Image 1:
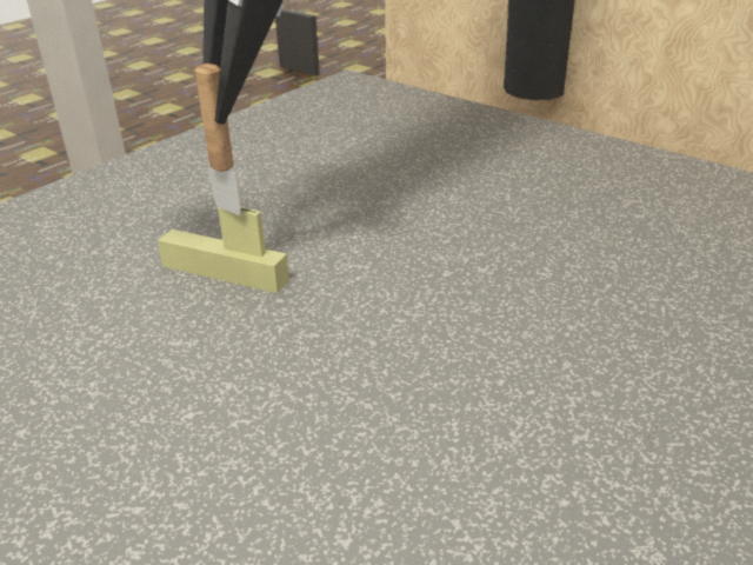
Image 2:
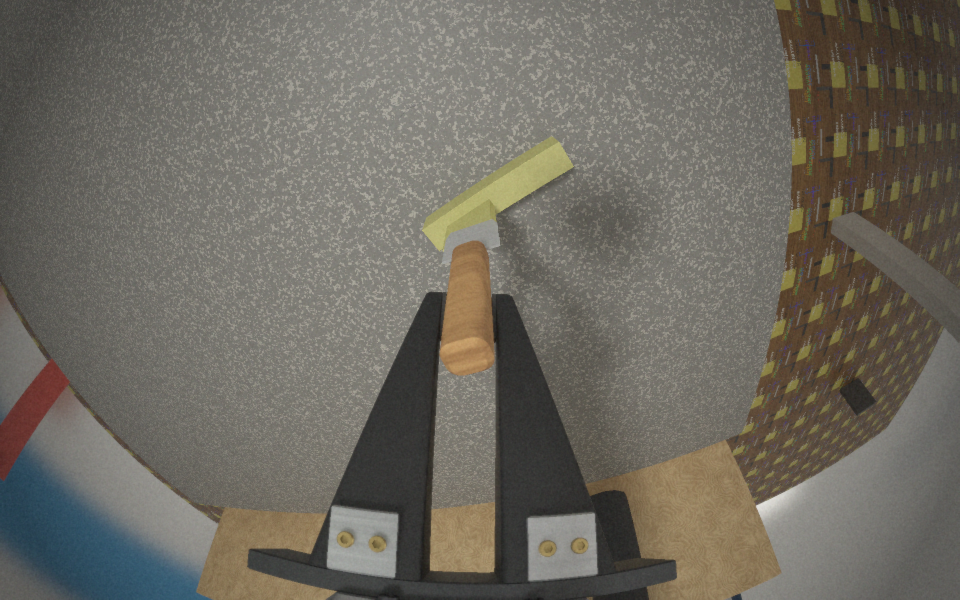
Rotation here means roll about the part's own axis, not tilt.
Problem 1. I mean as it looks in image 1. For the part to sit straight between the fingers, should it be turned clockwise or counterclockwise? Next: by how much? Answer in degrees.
22 deg clockwise

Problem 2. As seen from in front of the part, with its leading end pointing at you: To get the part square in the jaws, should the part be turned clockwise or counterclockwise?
Counterclockwise
